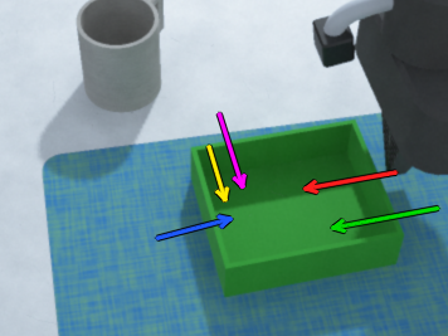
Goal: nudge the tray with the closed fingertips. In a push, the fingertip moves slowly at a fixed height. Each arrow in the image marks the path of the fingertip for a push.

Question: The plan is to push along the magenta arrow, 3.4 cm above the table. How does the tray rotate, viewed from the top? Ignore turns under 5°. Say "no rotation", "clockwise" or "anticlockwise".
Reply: anticlockwise

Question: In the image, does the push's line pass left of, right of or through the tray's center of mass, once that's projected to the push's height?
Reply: Left of it

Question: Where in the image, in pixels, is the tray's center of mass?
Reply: [291, 209]

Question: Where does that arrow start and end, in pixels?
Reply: From [219, 114] to [242, 186]
